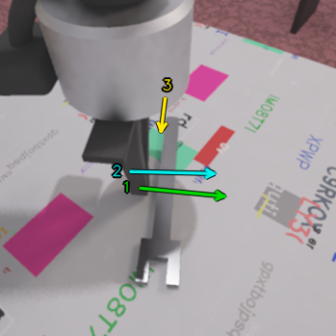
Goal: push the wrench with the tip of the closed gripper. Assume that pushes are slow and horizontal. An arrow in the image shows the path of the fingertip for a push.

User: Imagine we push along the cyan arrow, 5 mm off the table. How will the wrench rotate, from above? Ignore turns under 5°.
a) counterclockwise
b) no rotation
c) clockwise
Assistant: c
